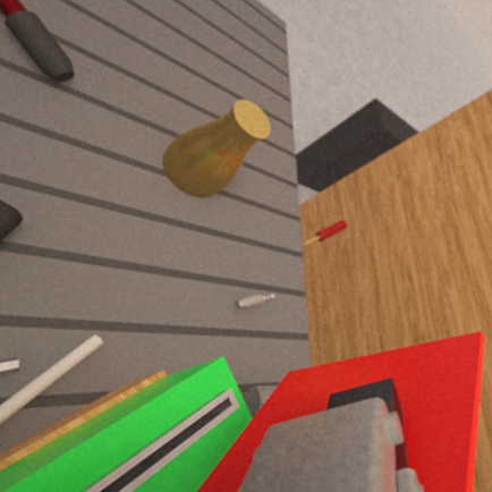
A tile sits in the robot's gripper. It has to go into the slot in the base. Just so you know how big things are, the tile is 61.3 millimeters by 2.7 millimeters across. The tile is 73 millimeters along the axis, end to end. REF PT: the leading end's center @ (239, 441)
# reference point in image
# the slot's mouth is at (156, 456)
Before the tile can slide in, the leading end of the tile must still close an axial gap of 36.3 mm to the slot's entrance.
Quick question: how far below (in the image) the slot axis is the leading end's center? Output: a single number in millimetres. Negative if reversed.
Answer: -1.1

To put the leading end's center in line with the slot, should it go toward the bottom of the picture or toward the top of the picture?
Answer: Down

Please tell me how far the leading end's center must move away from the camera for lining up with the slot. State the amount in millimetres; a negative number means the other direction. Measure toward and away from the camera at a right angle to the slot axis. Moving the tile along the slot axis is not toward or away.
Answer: -7.2

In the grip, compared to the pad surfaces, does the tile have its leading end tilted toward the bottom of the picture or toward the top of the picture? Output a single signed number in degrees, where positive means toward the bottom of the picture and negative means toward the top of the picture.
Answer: 7.2

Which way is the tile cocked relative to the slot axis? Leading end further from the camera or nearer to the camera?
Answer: Nearer

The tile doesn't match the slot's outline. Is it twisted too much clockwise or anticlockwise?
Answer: anticlockwise

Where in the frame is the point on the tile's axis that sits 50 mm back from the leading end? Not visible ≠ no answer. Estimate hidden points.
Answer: (385, 423)

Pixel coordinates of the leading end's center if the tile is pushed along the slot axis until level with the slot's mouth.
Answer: (178, 449)
